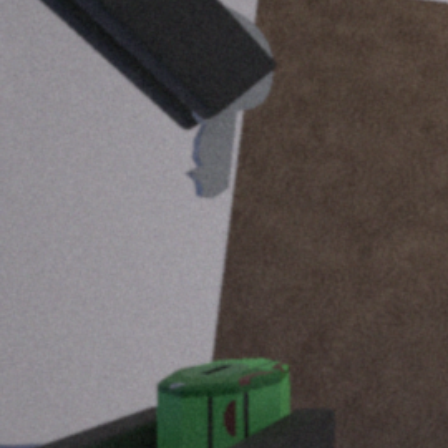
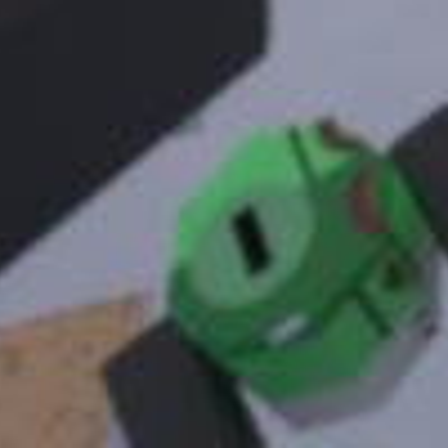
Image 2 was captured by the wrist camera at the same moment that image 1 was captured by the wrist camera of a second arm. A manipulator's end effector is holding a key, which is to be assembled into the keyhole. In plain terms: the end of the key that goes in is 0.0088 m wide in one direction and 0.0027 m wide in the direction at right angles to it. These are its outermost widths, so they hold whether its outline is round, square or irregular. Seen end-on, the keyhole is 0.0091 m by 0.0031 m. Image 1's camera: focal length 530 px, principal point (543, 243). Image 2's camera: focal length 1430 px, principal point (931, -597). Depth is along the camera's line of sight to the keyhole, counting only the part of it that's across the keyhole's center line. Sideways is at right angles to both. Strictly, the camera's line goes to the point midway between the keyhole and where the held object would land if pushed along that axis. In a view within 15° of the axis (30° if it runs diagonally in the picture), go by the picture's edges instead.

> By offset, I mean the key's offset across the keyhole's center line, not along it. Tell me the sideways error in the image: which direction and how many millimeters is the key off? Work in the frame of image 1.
Left, 2.1 mm

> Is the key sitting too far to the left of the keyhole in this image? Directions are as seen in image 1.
Yes

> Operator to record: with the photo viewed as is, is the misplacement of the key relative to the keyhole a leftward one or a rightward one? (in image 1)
Leftward

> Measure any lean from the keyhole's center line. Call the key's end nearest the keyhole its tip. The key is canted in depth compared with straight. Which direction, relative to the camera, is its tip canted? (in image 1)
Toward the camera

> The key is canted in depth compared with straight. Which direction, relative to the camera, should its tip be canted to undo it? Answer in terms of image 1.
Away from the camera

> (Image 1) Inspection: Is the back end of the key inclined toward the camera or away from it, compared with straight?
The back end is inclined 3° away from the camera.

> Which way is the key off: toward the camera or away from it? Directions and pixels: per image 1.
Toward the camera, 10.0 mm.

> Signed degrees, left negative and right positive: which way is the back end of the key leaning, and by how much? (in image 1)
+6°

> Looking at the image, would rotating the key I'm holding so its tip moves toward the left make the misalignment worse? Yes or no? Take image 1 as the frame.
Yes
